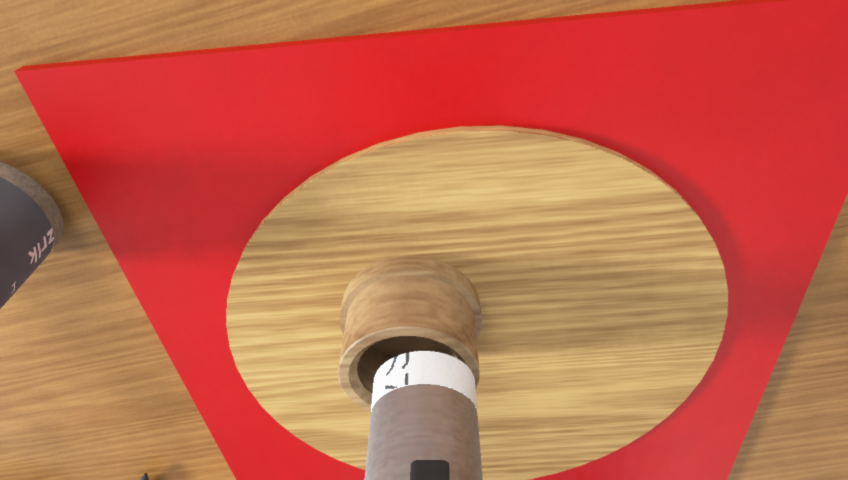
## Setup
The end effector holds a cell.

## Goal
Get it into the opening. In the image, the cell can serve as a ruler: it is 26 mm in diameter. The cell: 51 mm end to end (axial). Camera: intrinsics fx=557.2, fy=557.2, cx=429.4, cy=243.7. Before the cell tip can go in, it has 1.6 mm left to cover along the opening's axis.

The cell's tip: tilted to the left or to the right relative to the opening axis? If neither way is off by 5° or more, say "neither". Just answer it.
neither
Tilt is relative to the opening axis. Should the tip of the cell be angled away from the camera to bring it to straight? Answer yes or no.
yes
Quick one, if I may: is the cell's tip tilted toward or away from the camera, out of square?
Toward
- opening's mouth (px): (408, 377)
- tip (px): (424, 383)
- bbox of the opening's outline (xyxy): [356, 341, 461, 410]
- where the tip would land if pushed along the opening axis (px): (424, 378)
